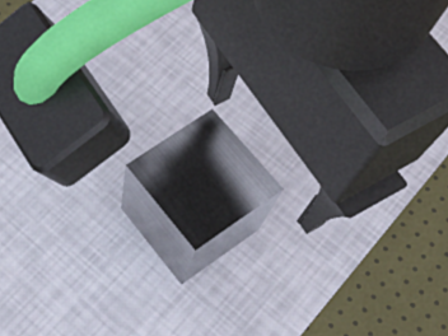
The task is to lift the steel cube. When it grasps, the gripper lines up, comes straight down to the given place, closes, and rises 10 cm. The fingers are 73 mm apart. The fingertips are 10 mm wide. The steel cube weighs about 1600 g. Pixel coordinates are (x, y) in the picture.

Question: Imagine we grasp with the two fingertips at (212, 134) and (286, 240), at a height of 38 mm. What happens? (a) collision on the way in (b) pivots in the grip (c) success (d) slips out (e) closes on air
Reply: a
